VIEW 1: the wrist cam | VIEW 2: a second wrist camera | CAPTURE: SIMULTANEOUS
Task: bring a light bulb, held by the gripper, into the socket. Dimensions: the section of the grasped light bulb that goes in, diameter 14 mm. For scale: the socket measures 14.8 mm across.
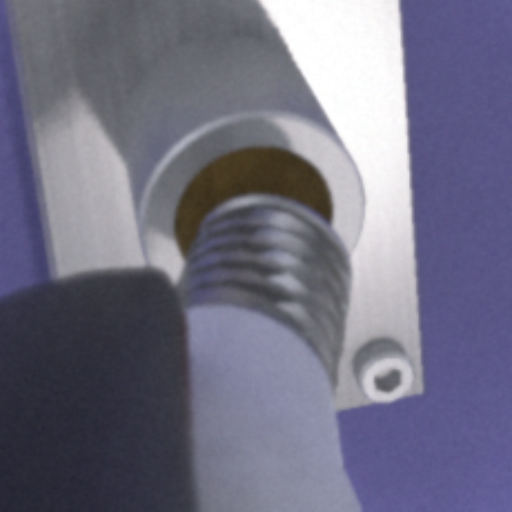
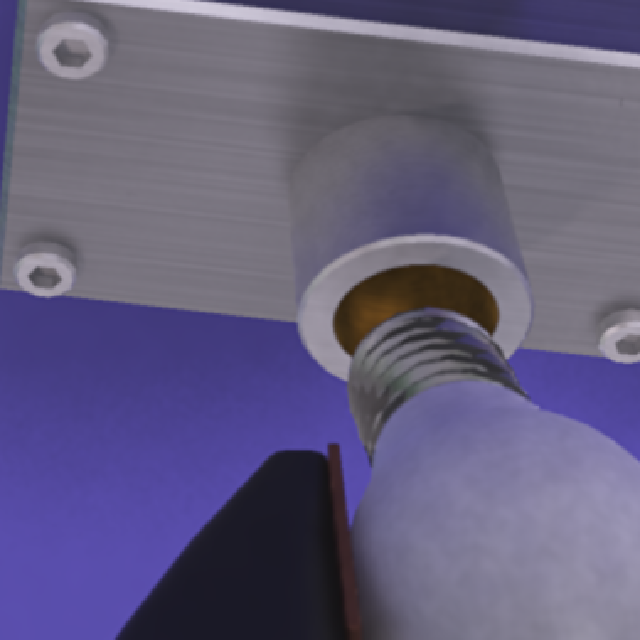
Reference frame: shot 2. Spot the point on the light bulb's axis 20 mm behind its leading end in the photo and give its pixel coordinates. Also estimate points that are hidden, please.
(484, 509)
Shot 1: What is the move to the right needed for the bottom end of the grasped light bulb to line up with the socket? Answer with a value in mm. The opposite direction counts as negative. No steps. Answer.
-0.3
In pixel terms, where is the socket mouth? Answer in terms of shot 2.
(415, 321)
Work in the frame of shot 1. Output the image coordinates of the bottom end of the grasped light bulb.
(273, 261)
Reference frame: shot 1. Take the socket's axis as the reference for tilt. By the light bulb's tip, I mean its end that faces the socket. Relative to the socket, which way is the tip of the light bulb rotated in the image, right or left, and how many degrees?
Right, 24 degrees
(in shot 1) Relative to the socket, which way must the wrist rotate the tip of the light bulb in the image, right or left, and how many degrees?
Left, 24 degrees
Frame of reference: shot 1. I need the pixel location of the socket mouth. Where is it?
(254, 219)
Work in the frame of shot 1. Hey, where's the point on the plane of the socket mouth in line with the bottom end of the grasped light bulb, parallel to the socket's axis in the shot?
(257, 218)
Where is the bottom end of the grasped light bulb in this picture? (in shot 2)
(424, 378)
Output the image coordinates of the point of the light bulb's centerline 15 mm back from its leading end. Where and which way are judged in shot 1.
(233, 398)
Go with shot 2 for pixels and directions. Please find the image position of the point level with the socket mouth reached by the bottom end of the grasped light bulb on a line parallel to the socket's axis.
(415, 323)
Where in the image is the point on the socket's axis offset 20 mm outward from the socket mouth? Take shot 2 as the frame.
(449, 518)
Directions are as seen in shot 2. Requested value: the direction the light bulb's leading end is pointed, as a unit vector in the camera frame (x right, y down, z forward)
[0.01, -0.22, 0.98]
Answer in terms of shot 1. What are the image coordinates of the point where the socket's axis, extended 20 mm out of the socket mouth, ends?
(313, 380)
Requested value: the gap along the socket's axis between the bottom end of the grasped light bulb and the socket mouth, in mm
6.2
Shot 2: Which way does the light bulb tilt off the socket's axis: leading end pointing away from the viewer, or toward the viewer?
Away
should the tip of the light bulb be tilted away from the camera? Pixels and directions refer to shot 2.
no
